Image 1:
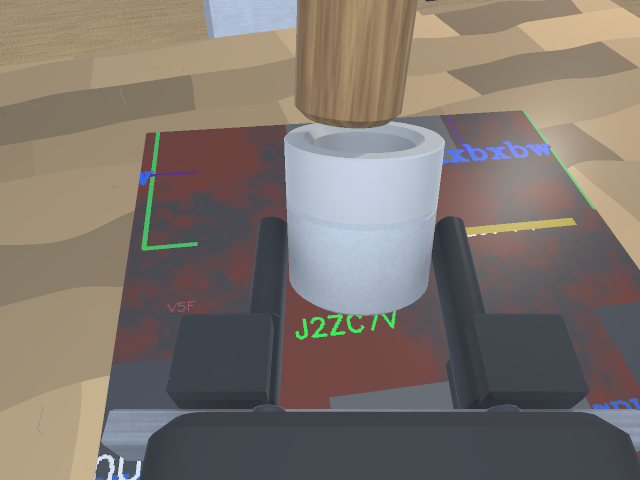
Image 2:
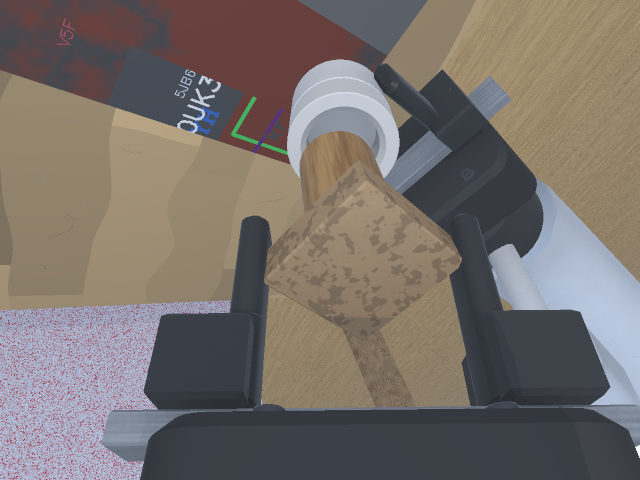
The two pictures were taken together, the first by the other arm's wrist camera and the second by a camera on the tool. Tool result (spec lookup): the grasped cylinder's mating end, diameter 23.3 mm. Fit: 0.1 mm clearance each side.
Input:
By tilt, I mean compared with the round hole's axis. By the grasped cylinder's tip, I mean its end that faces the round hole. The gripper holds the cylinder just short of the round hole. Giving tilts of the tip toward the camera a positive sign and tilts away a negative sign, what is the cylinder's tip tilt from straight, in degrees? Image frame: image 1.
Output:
-3°

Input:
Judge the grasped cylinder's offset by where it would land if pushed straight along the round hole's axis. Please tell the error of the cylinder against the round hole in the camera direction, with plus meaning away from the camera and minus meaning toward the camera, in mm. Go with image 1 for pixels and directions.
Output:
-1 mm

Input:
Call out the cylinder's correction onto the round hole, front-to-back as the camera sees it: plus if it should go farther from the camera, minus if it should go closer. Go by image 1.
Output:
+1 mm

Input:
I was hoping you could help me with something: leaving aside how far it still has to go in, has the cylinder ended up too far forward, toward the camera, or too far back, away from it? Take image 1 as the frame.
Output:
forward

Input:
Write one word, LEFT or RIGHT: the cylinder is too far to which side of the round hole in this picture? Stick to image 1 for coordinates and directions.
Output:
LEFT

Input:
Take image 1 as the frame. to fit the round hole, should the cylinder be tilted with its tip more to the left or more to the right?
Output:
right
